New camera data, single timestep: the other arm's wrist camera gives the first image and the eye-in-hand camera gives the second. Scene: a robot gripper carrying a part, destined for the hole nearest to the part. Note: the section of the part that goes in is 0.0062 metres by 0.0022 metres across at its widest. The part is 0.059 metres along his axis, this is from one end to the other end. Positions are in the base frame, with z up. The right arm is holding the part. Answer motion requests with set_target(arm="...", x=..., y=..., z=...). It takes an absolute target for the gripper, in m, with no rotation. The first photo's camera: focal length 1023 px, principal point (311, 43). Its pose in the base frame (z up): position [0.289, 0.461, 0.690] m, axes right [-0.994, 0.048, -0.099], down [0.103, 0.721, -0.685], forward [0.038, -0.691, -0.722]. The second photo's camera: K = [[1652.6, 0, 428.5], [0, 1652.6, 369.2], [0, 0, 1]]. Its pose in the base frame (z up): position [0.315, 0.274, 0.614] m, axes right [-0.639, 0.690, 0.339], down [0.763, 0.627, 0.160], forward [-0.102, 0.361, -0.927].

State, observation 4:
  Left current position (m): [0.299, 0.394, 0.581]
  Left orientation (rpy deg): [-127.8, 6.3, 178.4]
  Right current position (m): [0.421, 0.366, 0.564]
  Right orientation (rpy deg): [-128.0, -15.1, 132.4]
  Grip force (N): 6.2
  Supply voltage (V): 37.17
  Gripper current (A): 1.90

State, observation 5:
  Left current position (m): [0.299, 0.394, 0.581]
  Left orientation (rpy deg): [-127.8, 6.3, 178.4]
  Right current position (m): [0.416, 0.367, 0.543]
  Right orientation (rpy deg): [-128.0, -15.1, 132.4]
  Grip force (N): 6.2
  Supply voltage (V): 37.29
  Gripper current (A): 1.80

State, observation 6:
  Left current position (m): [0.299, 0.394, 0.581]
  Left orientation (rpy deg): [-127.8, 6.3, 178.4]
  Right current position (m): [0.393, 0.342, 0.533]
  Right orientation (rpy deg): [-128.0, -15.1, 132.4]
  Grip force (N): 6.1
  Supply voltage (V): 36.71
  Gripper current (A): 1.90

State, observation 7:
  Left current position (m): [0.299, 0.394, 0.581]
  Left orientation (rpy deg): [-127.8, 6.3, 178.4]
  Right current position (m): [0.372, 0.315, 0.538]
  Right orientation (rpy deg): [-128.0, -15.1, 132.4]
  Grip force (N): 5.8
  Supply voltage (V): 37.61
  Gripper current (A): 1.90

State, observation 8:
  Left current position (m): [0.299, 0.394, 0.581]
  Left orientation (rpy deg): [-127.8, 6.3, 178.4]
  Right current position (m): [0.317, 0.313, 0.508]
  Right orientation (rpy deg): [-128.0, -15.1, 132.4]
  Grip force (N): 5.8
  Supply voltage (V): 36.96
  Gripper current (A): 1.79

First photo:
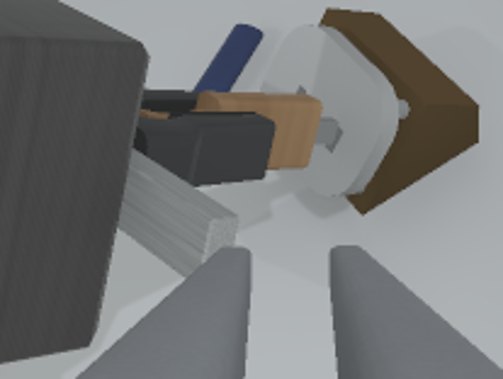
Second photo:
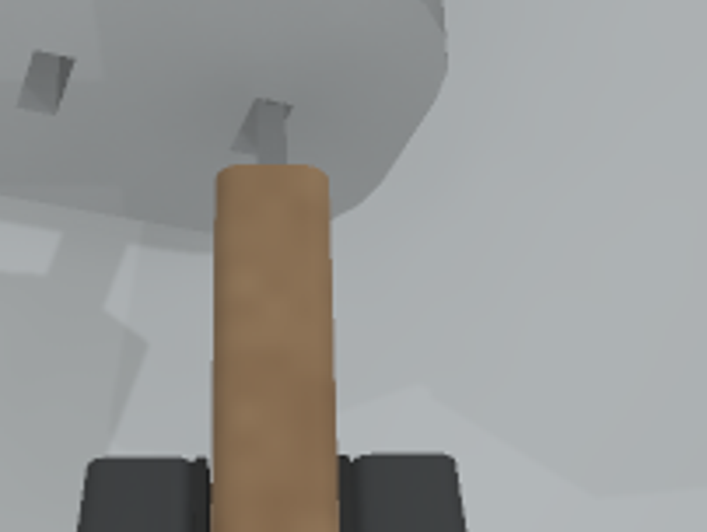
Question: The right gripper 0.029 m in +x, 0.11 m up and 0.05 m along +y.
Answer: set_target(arm="right", x=0.346, y=0.363, z=0.618)
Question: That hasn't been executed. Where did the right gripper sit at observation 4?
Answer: [0.421, 0.366, 0.564]
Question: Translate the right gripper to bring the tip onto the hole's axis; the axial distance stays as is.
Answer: set_target(arm="right", x=0.318, y=0.314, z=0.506)
